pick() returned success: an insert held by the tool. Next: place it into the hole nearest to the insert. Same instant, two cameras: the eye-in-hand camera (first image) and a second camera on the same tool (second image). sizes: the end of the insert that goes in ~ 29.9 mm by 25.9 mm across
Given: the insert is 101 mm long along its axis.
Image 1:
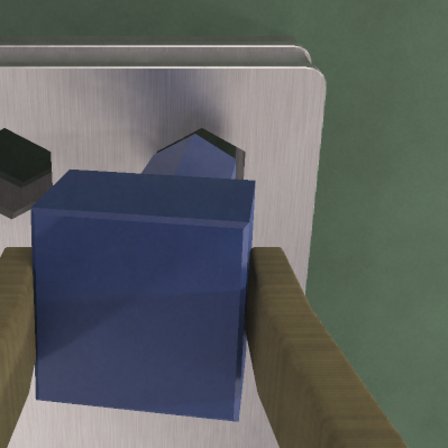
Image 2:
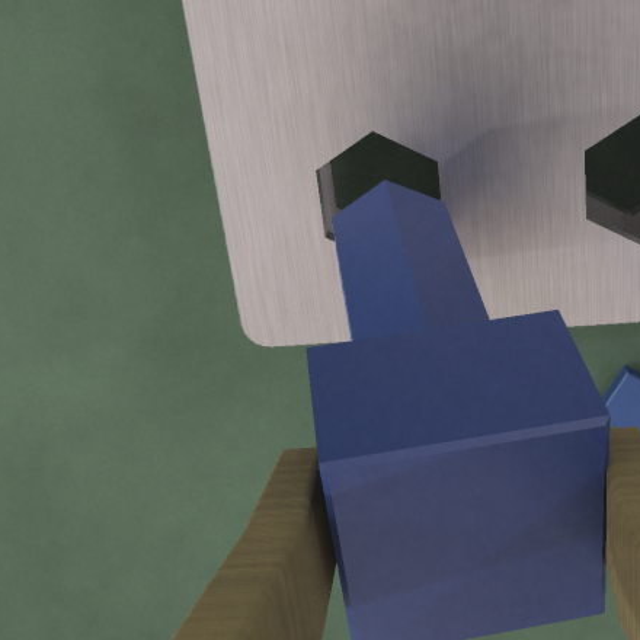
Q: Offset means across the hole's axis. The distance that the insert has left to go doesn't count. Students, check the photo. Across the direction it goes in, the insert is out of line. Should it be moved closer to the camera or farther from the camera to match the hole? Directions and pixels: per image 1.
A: Farther
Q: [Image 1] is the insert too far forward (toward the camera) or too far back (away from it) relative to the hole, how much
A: too far forward, 5.4 mm
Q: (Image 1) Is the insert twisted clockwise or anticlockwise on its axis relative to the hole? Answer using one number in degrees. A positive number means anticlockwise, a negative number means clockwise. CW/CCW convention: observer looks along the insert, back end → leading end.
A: 0
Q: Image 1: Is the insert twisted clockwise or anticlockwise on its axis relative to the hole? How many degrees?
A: 0 degrees
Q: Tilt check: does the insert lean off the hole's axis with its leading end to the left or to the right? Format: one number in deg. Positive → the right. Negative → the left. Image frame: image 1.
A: 8
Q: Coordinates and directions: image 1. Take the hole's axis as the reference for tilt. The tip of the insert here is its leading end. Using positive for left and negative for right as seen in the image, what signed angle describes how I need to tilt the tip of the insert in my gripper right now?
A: 8°
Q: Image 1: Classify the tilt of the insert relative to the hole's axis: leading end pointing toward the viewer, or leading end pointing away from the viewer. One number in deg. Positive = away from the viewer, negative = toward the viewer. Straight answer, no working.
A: 11
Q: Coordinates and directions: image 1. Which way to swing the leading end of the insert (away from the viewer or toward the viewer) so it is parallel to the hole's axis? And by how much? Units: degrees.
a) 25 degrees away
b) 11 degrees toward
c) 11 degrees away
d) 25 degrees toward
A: b
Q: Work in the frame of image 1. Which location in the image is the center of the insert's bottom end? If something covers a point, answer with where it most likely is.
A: [193, 180]
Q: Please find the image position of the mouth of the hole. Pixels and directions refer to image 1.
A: [200, 174]
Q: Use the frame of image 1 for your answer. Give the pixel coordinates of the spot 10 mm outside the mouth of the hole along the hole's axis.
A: [202, 187]
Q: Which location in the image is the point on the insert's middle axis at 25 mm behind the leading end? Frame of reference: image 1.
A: [183, 203]
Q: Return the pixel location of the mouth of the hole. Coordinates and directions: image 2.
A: [380, 200]
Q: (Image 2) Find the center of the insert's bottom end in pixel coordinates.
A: [391, 239]
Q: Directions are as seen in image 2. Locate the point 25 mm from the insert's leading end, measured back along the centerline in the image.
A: [406, 294]
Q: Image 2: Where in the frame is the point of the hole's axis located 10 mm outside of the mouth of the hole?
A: [377, 213]
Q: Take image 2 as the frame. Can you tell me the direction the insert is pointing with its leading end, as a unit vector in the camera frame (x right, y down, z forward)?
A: [-0.18, -0.56, 0.81]
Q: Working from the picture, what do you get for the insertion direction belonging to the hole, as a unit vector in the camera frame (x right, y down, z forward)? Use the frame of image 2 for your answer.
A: [0.00, -0.43, 0.90]
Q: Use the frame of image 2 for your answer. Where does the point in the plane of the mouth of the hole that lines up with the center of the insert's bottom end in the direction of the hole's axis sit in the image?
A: [395, 219]
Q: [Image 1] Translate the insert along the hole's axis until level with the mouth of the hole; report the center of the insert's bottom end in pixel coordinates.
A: [191, 161]
